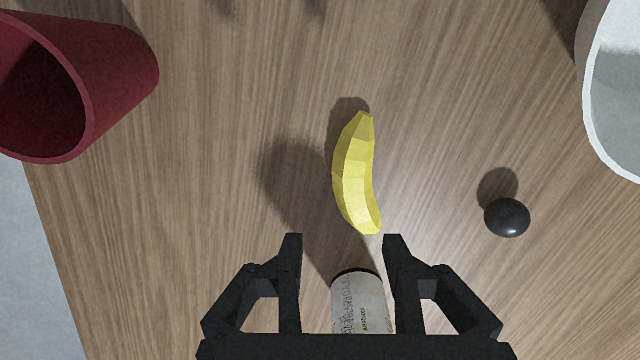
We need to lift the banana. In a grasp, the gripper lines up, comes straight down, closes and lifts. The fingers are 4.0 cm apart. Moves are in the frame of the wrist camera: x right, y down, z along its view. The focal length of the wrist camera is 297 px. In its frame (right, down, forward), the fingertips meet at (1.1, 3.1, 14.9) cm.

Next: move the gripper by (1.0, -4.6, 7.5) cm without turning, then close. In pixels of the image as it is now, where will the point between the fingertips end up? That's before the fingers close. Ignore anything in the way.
(347, 160)

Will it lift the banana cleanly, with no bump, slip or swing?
Yes
